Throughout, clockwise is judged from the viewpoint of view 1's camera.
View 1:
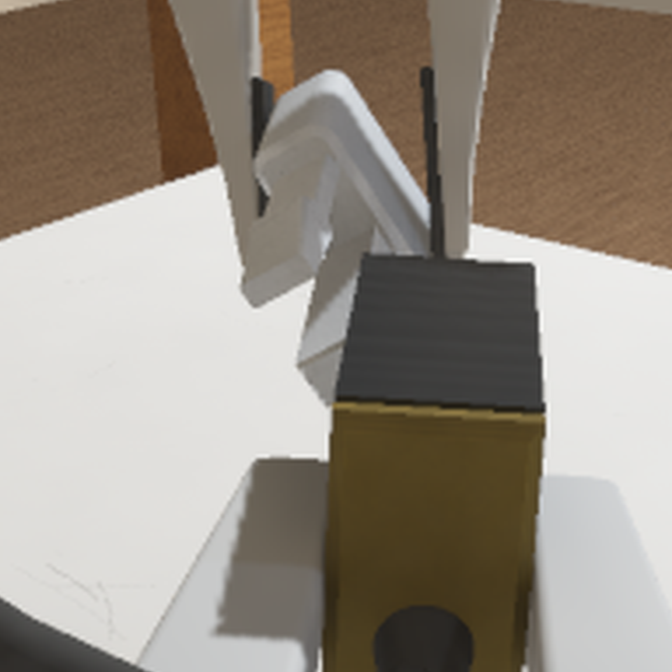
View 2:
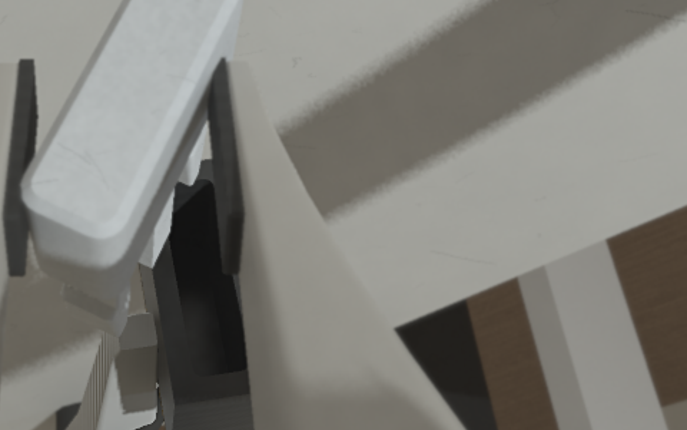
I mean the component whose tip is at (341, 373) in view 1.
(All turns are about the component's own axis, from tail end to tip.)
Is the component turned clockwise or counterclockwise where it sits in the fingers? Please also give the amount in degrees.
Counterclockwise, 26 deg
